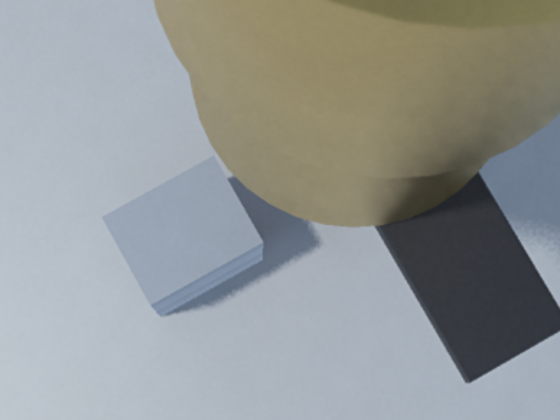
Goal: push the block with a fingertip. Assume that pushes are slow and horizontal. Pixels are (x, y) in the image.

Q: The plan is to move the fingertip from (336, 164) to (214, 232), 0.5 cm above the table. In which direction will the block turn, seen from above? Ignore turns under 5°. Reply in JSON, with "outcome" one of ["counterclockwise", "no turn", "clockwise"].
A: {"outcome": "no turn"}
